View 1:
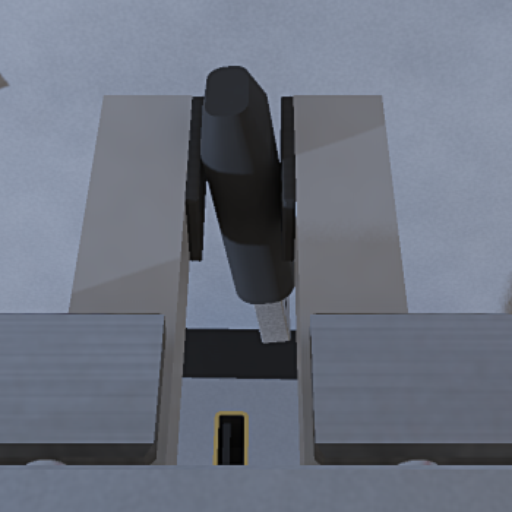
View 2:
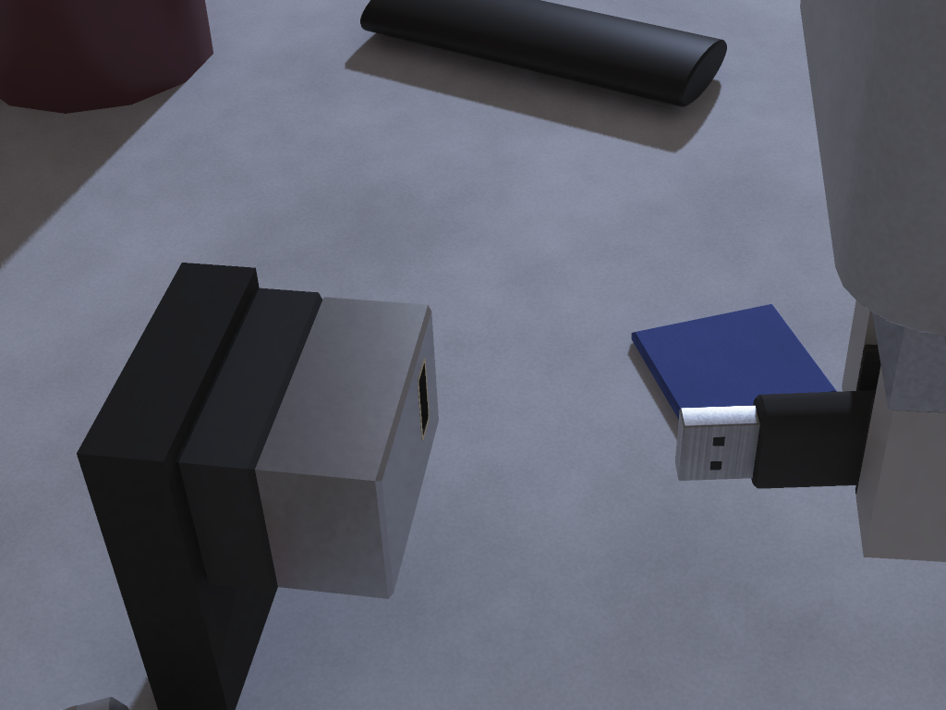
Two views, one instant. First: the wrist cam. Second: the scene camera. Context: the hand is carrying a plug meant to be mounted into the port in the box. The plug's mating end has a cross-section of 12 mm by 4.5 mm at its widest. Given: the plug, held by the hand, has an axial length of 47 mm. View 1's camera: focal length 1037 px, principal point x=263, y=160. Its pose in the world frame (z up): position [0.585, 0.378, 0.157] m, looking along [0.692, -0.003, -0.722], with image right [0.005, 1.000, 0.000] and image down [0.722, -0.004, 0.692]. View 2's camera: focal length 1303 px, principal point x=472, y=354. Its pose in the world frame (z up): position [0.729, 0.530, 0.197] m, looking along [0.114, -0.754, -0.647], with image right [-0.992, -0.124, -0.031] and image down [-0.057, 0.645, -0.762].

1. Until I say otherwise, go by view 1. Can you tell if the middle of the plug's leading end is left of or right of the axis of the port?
Right

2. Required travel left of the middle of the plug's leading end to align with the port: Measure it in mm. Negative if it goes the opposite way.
+7.1

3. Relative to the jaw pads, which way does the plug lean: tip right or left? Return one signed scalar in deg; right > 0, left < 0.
+8

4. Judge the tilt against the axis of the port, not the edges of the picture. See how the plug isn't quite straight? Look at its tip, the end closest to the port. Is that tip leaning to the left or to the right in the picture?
Right

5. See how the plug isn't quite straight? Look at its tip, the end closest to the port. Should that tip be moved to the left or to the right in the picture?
Left

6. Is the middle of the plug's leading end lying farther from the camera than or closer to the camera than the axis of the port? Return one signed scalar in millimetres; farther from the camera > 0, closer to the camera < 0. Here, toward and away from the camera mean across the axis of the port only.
-1.4

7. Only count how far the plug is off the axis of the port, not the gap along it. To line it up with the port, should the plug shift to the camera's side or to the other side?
the other side

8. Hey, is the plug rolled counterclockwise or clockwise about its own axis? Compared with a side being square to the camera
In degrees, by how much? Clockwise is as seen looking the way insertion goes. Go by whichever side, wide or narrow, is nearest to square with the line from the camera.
Clockwise, 9°

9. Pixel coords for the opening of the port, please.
x=231, y=443

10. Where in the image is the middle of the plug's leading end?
x=276, y=312

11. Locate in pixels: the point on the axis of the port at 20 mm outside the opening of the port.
x=231, y=383

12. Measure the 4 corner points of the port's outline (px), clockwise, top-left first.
x=218, y=414, x=244, y=415, x=243, y=473, x=216, y=472

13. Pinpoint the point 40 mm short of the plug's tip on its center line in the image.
x=236, y=132

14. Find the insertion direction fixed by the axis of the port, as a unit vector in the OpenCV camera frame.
[-0.03, 0.72, 0.69]

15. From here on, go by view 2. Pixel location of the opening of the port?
x=423, y=399

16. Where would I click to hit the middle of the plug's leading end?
x=679, y=444

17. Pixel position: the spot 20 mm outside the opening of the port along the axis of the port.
x=542, y=409

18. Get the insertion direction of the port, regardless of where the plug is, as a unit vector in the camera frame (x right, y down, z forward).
[-0.99, -0.08, 0.14]

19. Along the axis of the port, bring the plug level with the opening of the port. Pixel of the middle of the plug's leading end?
x=414, y=421

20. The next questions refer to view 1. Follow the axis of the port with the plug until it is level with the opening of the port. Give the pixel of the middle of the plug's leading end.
x=267, y=451

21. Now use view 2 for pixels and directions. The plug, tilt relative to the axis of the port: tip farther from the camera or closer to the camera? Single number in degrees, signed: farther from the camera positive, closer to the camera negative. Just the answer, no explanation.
-7

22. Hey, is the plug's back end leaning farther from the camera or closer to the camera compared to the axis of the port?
Farther
